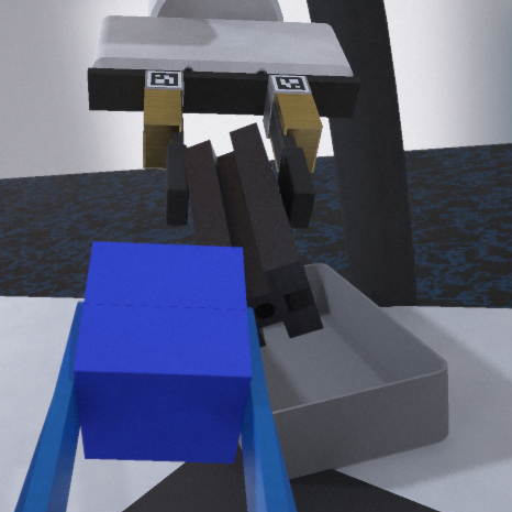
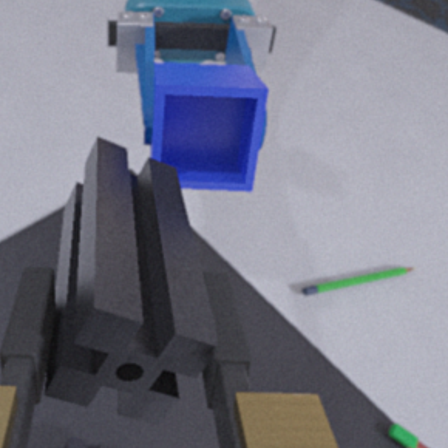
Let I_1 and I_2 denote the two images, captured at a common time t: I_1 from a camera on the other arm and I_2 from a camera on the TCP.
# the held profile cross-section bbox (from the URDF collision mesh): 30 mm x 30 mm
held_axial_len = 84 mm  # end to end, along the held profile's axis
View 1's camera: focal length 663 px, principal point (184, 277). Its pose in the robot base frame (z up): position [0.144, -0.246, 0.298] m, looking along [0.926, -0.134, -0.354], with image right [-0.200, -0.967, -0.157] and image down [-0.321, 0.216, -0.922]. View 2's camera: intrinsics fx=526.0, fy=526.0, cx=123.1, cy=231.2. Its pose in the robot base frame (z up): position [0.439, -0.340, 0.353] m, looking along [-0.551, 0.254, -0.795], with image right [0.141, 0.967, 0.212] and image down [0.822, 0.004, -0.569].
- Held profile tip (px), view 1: (265, 310)
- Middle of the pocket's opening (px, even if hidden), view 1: (166, 294)
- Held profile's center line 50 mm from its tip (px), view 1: (242, 215)
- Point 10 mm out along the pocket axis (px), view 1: (167, 268)
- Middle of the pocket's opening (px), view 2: (206, 140)
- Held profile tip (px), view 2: (119, 187)
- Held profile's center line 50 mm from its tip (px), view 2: (124, 276)
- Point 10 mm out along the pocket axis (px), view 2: (209, 150)
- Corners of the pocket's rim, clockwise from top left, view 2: (164, 94), (258, 97), (245, 183), (159, 180)
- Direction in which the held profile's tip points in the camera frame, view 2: [-0.03, -0.57, 0.82]
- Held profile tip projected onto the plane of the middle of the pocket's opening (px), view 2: (120, 177)
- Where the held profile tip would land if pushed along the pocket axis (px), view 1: (267, 333)
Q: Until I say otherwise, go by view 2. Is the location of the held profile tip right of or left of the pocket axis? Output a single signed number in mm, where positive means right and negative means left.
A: -32.1
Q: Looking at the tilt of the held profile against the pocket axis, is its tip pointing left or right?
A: Left
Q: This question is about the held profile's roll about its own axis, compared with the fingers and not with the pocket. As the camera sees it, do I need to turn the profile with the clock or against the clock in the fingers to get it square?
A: against
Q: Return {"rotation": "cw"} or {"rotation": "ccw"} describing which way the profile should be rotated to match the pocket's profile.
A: {"rotation": "ccw"}
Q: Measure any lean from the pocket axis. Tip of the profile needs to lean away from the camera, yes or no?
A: Yes
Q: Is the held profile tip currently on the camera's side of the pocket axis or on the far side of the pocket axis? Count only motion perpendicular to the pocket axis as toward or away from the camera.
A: Far side
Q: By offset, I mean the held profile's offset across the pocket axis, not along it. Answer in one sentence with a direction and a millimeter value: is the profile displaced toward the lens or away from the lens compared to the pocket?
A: It is displaced 11.2 mm away from the lens.
